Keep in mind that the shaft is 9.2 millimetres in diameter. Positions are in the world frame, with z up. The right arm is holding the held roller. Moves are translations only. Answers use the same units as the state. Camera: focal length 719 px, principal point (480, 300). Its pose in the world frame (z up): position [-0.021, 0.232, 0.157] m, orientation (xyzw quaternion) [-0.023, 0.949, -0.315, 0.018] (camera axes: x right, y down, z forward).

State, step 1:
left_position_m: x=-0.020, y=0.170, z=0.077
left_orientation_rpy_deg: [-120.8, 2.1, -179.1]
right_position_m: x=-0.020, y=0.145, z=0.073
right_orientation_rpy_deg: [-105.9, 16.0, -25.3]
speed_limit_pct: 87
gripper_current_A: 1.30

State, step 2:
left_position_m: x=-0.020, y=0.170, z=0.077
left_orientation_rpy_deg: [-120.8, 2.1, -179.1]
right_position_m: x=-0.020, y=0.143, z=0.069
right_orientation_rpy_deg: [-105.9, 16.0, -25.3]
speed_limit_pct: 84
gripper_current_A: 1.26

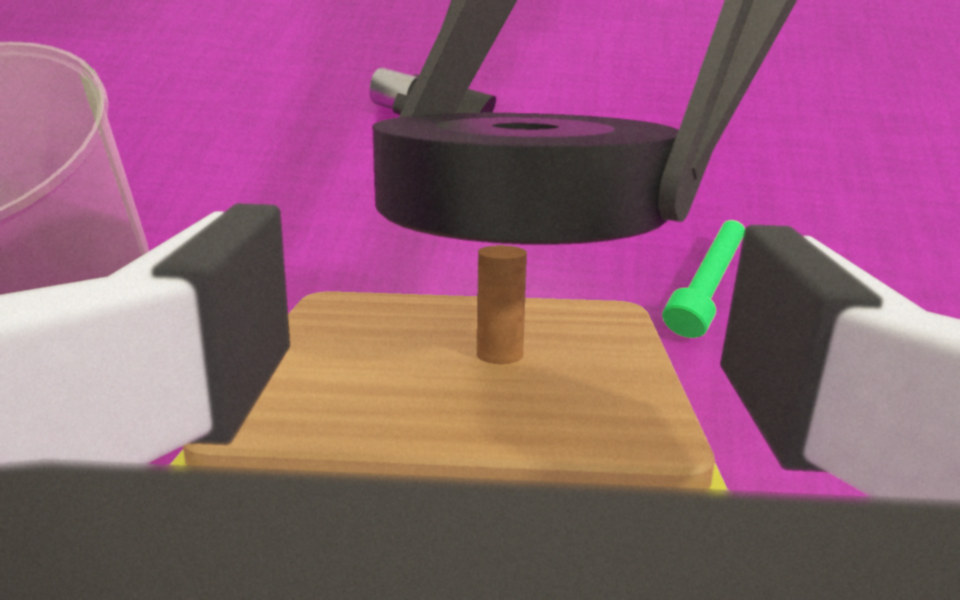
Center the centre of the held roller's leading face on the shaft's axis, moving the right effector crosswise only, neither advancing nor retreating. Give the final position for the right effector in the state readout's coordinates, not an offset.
x=-0.017, y=0.140, z=0.067
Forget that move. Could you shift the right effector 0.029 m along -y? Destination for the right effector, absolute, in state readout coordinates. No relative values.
x=-0.020, y=0.114, z=0.069
